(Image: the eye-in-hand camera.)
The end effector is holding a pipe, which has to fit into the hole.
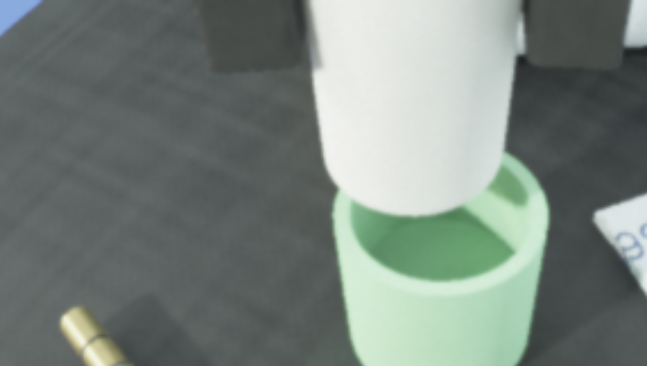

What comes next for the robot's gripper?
Swing the pipe's top 5 degrees farther from the camera, pivoting on its tip. Shift the pipe 3.9 mm right and 5.5 mm closer to the camera. Then push it straight in.
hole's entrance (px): (440, 209)
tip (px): (413, 145)
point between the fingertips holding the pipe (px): (414, 28)
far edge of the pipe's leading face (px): (413, 83)
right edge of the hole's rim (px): (532, 210)
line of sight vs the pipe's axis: 40 degrees
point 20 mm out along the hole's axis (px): (441, 112)
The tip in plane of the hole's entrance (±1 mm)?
no
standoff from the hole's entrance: 8.3 mm
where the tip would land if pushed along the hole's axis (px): (414, 182)
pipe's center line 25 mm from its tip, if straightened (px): (409, 8)
